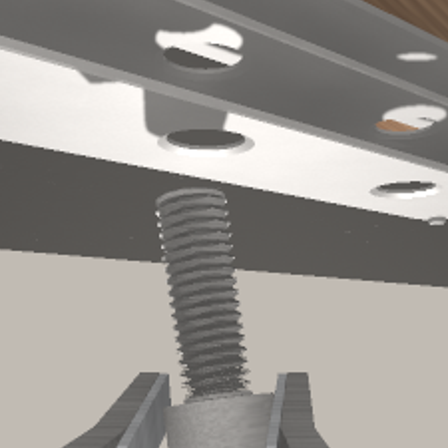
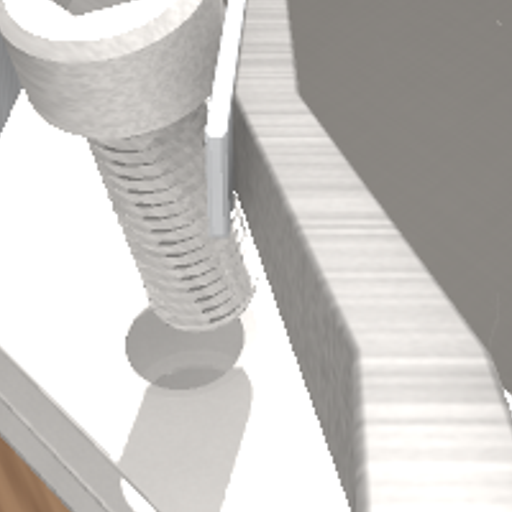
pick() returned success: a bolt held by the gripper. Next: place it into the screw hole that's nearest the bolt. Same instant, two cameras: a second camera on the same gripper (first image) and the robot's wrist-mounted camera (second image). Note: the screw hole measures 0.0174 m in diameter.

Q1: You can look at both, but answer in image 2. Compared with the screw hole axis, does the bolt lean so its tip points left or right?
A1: right
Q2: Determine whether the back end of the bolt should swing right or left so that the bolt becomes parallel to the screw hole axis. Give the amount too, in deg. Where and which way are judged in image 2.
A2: 6.8° right
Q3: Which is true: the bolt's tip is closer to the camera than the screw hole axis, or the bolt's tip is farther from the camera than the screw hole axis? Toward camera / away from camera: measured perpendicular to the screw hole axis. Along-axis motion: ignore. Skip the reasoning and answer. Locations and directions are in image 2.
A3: closer
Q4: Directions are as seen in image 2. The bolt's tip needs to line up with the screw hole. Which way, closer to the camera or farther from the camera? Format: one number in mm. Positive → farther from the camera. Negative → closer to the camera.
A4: +1.4
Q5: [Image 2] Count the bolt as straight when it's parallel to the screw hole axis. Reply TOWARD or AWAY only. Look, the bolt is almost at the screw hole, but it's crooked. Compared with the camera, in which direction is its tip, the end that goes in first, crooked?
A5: AWAY
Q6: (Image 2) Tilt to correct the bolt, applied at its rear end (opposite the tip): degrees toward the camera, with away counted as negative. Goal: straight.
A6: -2.2°
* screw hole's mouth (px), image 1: [206, 143]
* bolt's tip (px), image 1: [190, 197]
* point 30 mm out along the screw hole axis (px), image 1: [211, 280]
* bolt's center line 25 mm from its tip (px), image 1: [206, 309]
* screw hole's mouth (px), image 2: [184, 336]
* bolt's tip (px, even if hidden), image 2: [204, 287]
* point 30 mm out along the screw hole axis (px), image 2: [163, 195]
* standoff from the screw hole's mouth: 11.8 mm
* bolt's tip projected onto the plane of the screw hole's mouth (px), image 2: [210, 339]
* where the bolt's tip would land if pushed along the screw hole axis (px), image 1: [188, 143]
